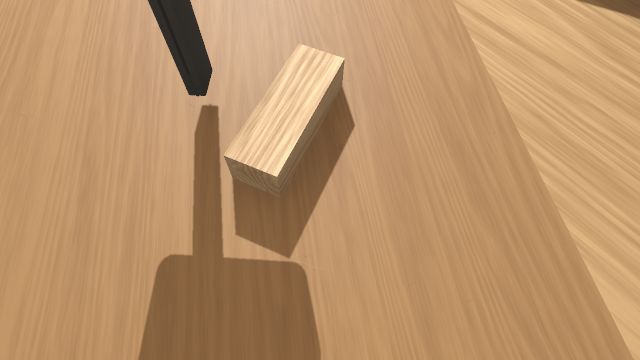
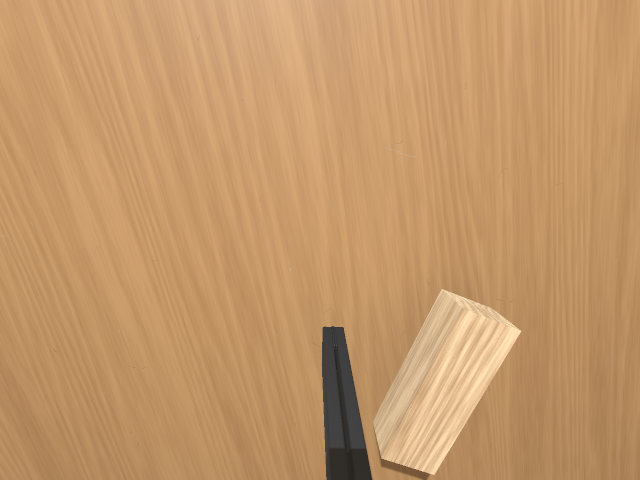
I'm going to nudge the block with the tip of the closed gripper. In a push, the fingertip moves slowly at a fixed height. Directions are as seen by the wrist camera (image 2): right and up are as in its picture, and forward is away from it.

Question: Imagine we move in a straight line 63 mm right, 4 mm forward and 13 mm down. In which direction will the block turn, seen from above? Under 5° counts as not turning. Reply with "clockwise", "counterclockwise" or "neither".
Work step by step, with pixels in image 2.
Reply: The push goes from [332, 345] to [458, 367].
In image 2, it goes mostly right.
The center of mass is at [438, 381].
The push's line passes above the center of mass.
Pushing right, above the center of mass, turns it clockwise.
Answer: clockwise
